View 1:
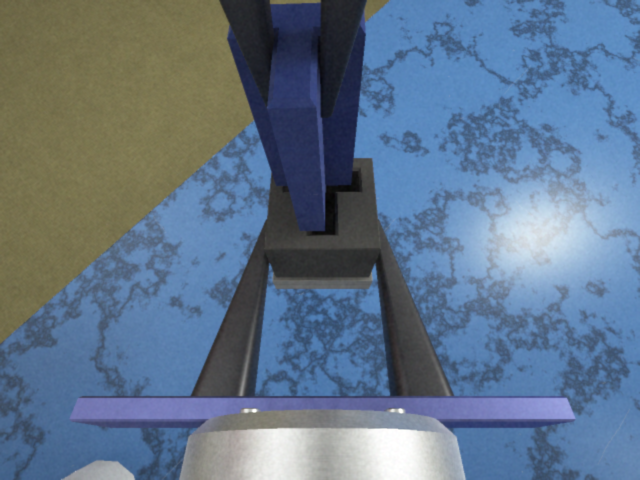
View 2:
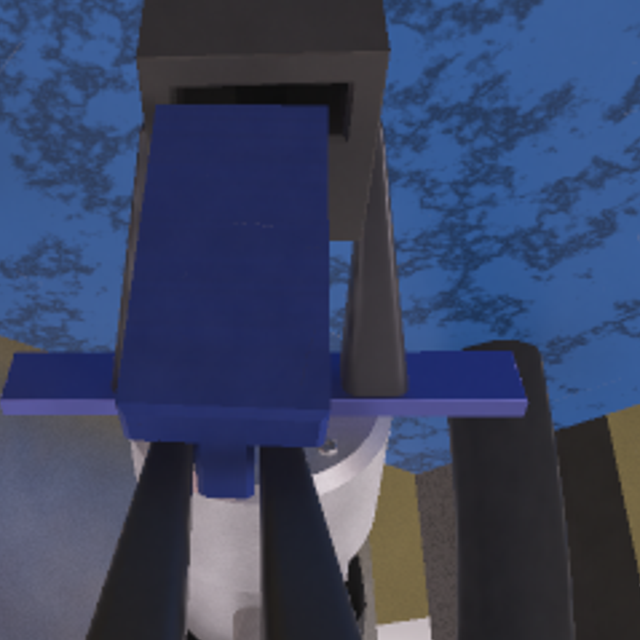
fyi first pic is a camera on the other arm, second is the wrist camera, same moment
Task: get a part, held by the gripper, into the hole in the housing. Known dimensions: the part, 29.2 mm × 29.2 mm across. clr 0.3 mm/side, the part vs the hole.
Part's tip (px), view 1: [313, 197]
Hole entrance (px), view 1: [322, 199]
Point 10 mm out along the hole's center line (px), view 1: [322, 184]
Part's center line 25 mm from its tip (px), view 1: [308, 158]
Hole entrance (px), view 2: [260, 159]
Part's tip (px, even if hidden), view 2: [241, 164]
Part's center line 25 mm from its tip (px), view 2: [235, 269]
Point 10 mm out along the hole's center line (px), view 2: [260, 196]
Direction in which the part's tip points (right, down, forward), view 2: [0.07, -0.87, 0.48]
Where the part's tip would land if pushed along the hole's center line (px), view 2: [241, 159]
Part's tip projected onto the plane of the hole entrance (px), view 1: [313, 199]
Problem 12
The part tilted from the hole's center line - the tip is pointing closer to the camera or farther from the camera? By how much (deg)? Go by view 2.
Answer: 5° closer
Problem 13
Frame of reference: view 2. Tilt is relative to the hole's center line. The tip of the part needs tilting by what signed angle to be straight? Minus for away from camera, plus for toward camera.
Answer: -5°
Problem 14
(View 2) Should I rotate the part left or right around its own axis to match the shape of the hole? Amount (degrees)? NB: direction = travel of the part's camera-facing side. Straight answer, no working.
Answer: 1° left
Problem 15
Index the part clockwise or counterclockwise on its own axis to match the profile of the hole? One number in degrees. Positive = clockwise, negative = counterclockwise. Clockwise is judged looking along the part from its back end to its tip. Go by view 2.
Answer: -1
